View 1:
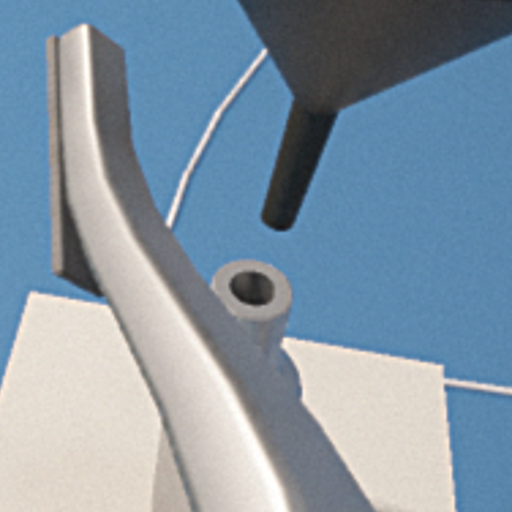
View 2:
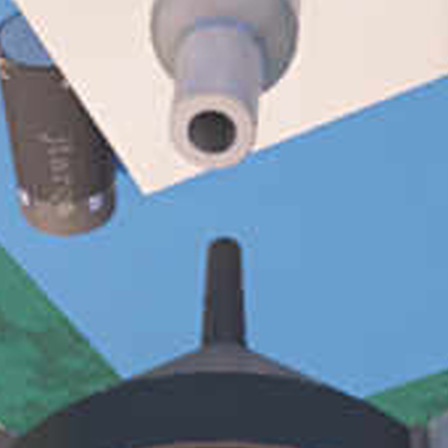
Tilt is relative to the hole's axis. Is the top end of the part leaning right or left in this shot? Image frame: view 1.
Right.
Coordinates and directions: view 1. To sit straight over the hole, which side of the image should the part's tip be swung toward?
Right
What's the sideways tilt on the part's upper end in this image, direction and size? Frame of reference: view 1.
Right, 5°
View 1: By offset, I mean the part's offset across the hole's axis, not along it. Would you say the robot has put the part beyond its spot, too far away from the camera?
No
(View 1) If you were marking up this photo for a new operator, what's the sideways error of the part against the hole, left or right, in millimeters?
Right, 2 mm
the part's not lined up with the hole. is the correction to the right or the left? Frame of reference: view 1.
to the left
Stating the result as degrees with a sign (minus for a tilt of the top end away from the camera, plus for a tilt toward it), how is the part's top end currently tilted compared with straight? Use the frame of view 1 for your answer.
-2°
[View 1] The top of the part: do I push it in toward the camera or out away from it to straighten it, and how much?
In toward the camera, 2 degrees
